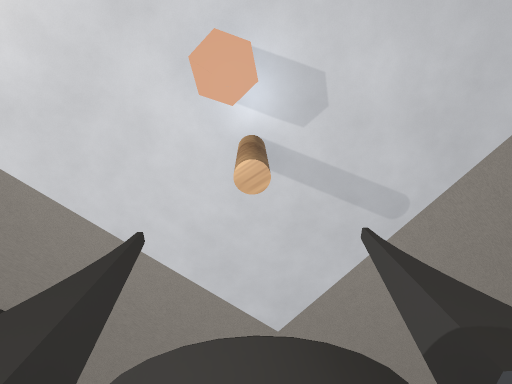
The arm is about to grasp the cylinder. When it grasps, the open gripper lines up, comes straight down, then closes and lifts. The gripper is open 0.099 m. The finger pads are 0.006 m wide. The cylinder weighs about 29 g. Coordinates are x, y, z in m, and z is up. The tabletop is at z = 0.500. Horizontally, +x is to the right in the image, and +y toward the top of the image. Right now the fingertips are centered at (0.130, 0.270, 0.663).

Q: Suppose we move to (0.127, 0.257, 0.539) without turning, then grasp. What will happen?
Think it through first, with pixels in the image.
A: Open fingertips: (192, 172) and (303, 170)
Their height above the table: 0.039 m
Way in: clear.
The fingers overlap it by 0.044 m from their tips.
Width at the pads: 0.026 m
Once gripped, the pads press on it about 10° from head-on.
Weight: about 29 g
Center of mass: (251, 160), 0.011 m horizontally from the middle of where it's gripped
The pads can hold that.
Answer: It's held firmly, and lifts cleanly.

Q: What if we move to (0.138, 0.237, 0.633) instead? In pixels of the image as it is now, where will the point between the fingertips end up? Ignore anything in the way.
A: (266, 252)

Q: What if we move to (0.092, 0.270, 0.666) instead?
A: (168, 238)

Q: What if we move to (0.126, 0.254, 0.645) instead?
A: (246, 240)

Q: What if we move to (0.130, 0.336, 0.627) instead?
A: (252, 74)

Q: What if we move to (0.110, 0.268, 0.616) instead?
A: (219, 195)

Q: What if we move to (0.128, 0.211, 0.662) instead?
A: (250, 323)

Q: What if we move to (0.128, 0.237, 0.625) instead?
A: (249, 246)

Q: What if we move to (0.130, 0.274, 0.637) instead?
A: (252, 201)
